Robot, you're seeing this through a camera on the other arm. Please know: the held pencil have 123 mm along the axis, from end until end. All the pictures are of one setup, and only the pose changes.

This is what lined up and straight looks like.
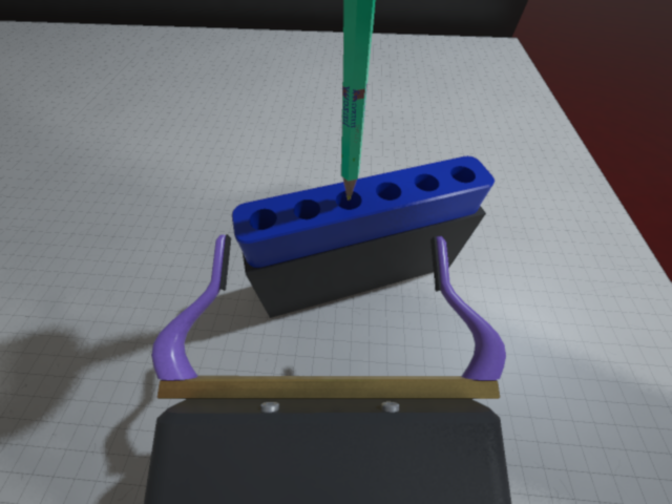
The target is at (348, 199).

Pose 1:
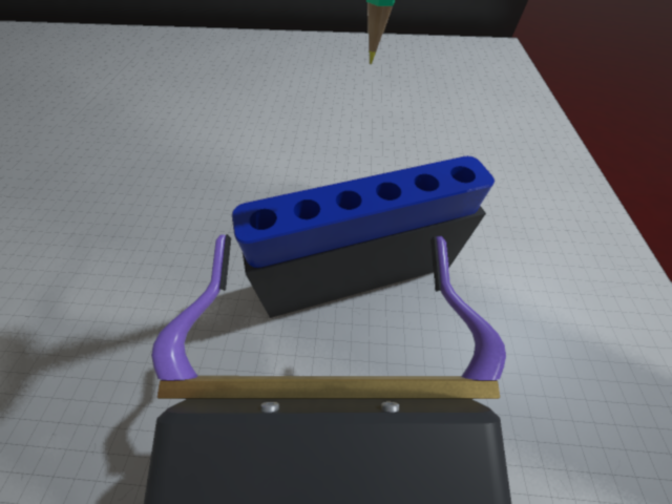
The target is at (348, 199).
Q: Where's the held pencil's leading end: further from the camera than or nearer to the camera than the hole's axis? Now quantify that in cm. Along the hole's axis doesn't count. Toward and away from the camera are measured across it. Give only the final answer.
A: Further, 0.81 cm
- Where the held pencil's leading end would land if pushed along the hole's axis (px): (358, 189)
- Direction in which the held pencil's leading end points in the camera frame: [-0.07, 0.57, 0.82]
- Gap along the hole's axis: 6.02 cm

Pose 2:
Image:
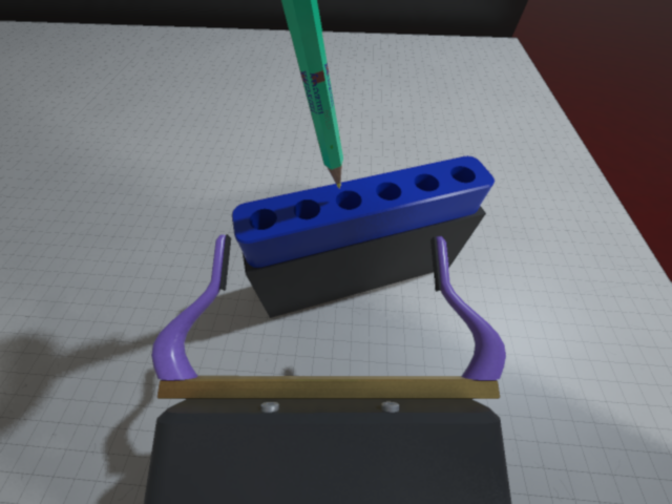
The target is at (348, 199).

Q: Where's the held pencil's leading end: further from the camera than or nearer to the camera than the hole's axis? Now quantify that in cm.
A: Further, 0.01 cm
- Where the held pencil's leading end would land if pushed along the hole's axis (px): (339, 199)
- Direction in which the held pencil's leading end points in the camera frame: [0.15, 0.48, 0.87]
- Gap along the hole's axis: 0.81 cm

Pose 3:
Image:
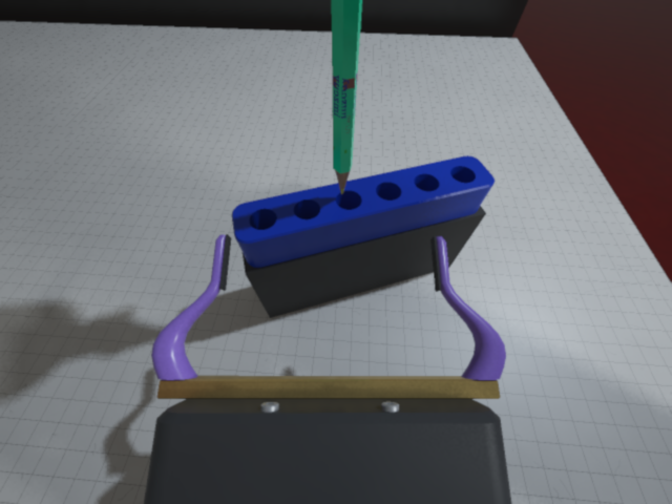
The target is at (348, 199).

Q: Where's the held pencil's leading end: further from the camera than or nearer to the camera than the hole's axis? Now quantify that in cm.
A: Further, 0.19 cm
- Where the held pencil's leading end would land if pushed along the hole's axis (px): (341, 196)
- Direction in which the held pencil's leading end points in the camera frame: [0.00, 0.54, 0.84]
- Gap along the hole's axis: 0.26 cm

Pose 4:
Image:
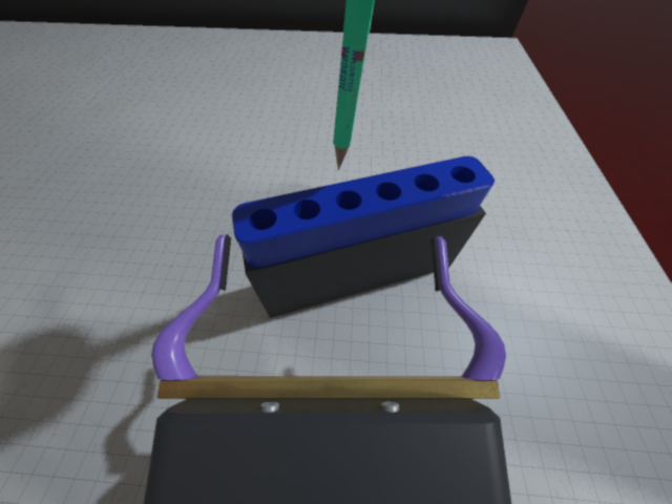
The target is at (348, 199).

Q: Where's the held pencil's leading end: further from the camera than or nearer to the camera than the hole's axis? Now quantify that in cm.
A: Further, 1.32 cm
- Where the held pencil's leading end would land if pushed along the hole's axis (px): (338, 181)
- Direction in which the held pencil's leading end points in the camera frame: [-0.09, 0.49, 0.87]
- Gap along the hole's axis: 0.82 cm

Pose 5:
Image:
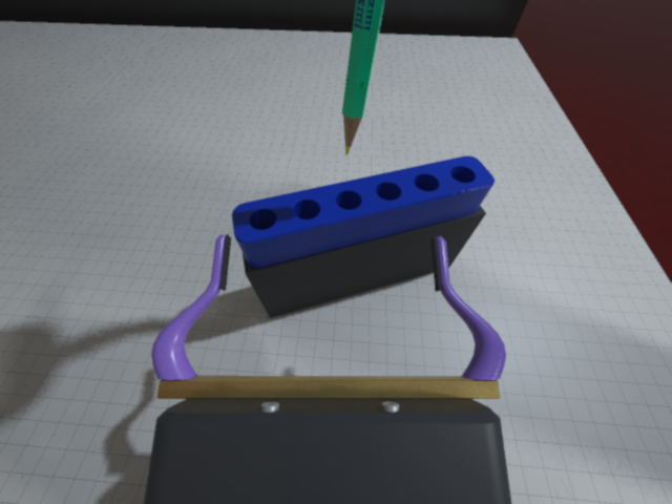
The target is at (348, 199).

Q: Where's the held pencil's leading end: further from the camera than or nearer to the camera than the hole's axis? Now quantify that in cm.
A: Nearer, 0.10 cm
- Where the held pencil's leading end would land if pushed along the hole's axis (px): (344, 201)
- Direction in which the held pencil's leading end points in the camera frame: [-0.12, 0.67, 0.74]
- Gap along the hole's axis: 2.88 cm

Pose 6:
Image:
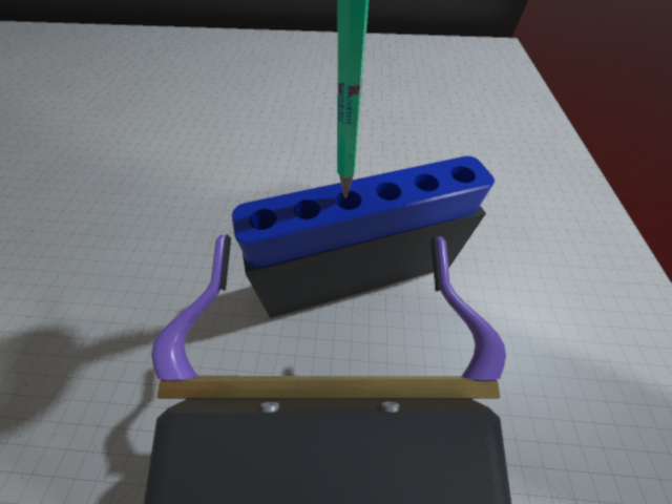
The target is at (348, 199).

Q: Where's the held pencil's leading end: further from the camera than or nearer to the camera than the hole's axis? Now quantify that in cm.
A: Further, 0.11 cm
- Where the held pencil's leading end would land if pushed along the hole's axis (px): (345, 198)
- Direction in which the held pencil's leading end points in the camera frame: [0.00, 0.55, 0.84]
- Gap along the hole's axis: 0.08 cm

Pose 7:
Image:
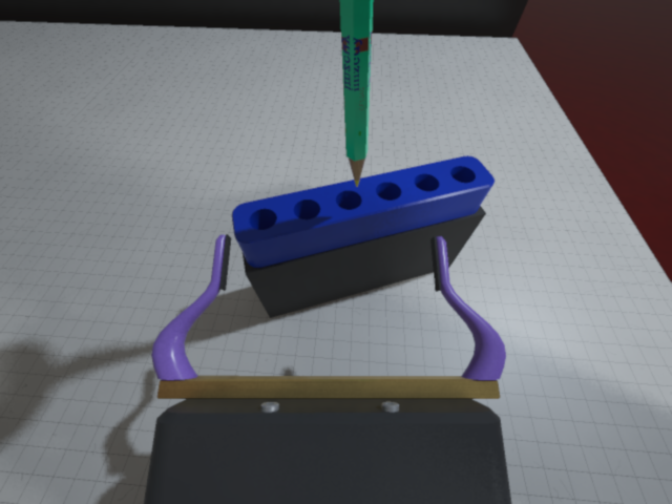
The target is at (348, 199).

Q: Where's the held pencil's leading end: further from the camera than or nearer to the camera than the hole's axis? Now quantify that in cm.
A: Nearer, 0.72 cm
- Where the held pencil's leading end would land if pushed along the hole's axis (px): (354, 210)
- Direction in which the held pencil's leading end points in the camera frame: [0.06, 0.57, 0.82]
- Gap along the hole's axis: 1.69 cm
